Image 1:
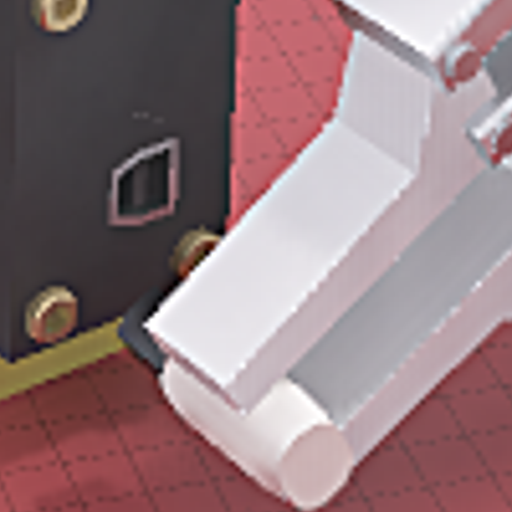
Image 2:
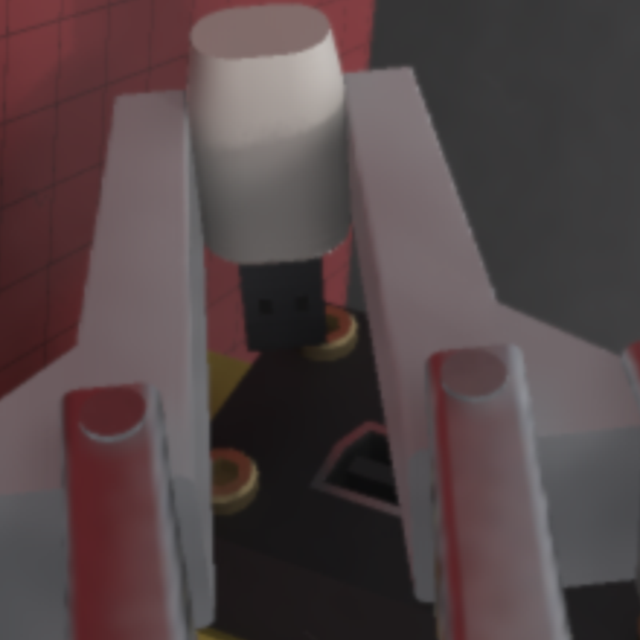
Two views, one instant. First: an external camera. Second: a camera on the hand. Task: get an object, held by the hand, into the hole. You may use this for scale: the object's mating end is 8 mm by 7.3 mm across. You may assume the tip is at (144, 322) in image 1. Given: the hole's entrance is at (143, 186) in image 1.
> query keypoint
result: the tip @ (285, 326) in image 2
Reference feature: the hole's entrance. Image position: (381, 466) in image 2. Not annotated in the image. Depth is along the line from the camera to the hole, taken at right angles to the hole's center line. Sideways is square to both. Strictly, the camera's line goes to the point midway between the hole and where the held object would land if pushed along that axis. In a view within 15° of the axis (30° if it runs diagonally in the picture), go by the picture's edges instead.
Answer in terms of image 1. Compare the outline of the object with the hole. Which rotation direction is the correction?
Clockwise
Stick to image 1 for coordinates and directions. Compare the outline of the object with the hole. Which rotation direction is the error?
Counterclockwise
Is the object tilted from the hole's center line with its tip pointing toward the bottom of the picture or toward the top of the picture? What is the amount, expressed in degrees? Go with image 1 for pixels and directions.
1 degree up
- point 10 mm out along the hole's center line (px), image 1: (192, 223)
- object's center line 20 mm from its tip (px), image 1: (242, 404)
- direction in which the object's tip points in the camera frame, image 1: [-0.60, -0.36, 0.71]
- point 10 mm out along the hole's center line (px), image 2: (376, 390)
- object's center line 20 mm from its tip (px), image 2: (271, 161)
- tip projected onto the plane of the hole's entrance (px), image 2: (291, 390)
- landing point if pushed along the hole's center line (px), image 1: (102, 288)
